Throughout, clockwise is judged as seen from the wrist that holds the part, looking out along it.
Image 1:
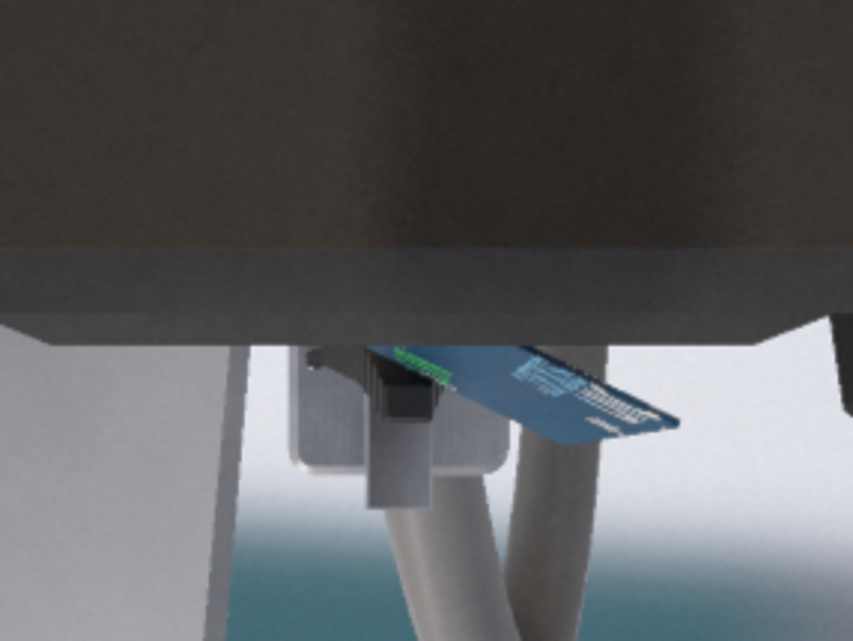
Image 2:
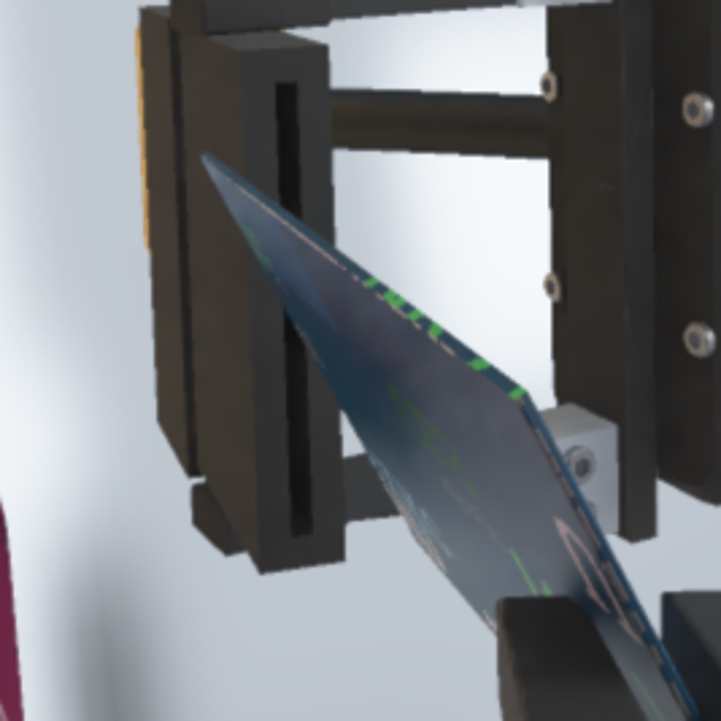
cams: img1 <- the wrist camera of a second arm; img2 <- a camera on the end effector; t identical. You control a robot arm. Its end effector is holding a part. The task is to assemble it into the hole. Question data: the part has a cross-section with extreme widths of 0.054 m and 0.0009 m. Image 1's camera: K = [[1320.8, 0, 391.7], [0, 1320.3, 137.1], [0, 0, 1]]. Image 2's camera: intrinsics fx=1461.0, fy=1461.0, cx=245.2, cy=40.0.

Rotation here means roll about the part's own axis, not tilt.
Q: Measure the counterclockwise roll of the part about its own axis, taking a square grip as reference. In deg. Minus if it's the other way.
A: +27

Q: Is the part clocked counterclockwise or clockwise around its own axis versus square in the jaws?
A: counterclockwise
